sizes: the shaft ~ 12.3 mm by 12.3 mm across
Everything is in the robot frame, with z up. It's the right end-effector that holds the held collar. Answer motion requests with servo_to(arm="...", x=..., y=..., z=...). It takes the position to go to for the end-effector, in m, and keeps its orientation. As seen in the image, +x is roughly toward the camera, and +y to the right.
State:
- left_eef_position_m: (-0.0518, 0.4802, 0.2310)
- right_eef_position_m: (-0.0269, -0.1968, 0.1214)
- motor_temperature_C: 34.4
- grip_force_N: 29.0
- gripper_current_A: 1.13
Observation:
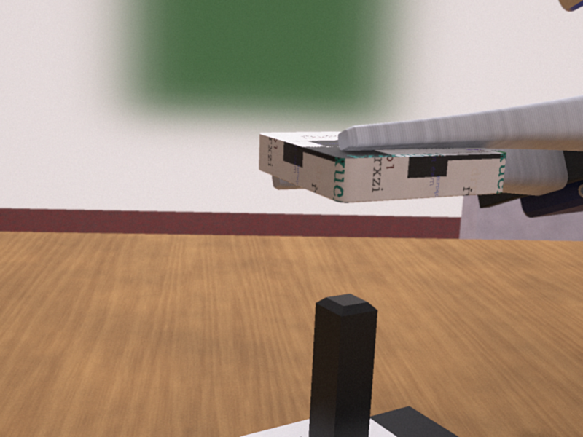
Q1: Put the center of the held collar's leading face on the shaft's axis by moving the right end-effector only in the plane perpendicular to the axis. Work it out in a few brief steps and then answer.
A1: Now at (-0.0269, -0.1968, 0.1214)
Move by (0.0010, -0.0053, 0.0000)
x: -0.0269 + 0.0010 = -0.0259
y: -0.1968 - 0.0053 = -0.2021
z: 0.1214 + 0.0000 = 0.1214
So: servo_to(arm="right", x=-0.0259, y=-0.2021, z=0.1214)
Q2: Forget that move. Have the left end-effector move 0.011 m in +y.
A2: servo_to(arm="left", x=-0.0518, y=0.4912, z=0.2310)
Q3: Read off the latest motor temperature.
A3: 34.4 C
